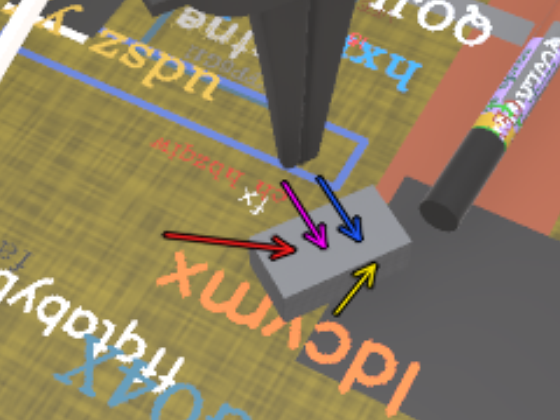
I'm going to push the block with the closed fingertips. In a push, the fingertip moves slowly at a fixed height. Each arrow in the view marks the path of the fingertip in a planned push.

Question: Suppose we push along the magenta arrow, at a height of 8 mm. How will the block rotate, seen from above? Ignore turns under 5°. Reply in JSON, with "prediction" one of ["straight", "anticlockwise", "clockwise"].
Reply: {"prediction": "straight"}
